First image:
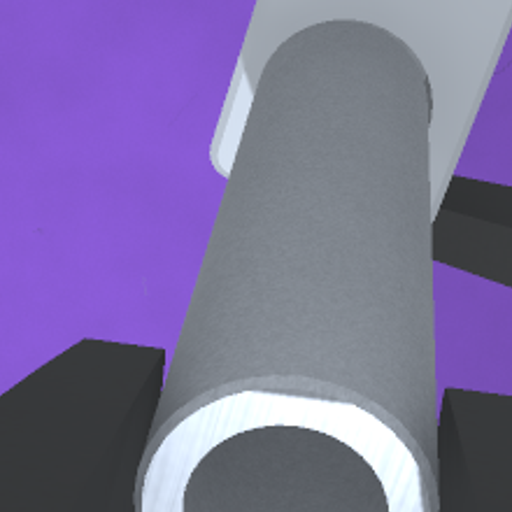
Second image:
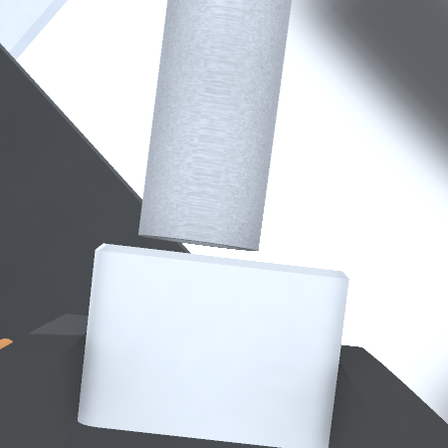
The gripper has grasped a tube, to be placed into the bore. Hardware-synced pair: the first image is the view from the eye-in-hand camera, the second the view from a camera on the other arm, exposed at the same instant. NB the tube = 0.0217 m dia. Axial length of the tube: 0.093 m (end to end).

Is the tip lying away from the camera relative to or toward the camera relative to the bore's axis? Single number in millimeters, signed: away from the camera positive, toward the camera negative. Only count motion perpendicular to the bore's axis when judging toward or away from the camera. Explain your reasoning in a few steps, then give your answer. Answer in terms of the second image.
The second image: tip at (198, 243), bore at (194, 254)
The first image: tip at (341, 105), bore at (345, 104)
Let g be the gap along the axis, d the offset away from the second image's camera, and s the offset to the right in the second image
s ≈ 0.5 mm
In the second image it looks 2.1 mm out along the axis: 1.0 g - 0.01 d = 2.1
In the first image it looks -0.4 mm across the axis (right is positive): -0.98 d + 0.18 s = -0.4
Solving: g = 2.1 mm, d = 0.5 mm
Answer: +0.5
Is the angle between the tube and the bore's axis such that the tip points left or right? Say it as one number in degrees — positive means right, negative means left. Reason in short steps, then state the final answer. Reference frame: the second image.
Tip at (198, 243)
30 mm back along its center line: (220, 74)
If it were straight, that would be at (217, 73)
The difference has a component of 2.8 px right
At about 5.67 px/mm, that's 2.8 / 5.67 = 0.5 mm
Its rear end leans asin(0.5 / 30) = 1° that way, so its tip points left
Answer: -1
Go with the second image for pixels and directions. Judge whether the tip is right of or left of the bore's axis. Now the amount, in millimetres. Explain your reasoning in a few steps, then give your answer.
Tip at (198, 243), bore at (194, 254)
Gap along the axis ≈ 2.1 mm
Pushed straight in, it lands at (197, 254)
Its miss has a component of 2.9 px right
Scale that way ≈ 5.6 px/mm
Offset = 2.9 / 5.6 = 0.5 mm
Answer: Right, 0.5 mm
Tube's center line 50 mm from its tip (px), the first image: (319, 266)
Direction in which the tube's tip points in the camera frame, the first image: [0.04, -0.43, 0.90]
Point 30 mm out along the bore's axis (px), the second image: (213, 84)
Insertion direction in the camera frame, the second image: [-0.11, 0.99, 0.06]
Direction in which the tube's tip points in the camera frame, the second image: [-0.13, 0.99, 0.04]
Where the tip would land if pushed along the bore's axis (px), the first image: (342, 100)
